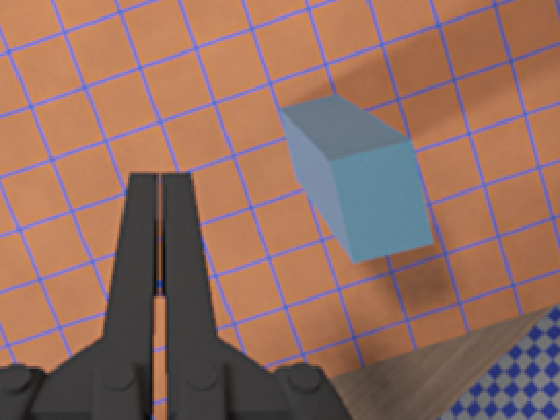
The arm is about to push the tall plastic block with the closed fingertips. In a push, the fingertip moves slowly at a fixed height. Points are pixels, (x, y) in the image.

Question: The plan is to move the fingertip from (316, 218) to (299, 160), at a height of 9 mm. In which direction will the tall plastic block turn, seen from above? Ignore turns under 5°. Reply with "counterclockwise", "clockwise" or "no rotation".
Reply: clockwise
